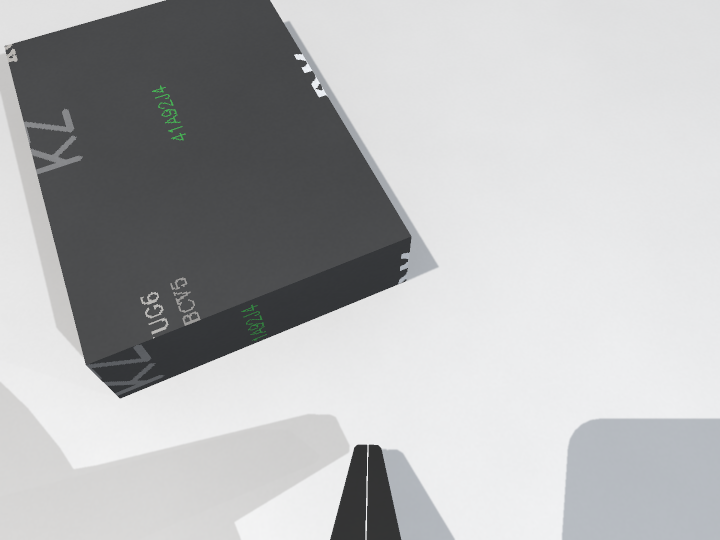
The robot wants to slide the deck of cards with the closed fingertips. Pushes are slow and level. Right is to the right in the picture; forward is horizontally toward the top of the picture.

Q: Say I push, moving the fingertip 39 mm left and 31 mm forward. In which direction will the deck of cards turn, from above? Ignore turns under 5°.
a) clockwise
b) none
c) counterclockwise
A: a

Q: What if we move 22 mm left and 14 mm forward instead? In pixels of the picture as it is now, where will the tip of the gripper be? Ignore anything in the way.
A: (256, 385)

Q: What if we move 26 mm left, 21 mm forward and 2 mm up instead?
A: (236, 346)
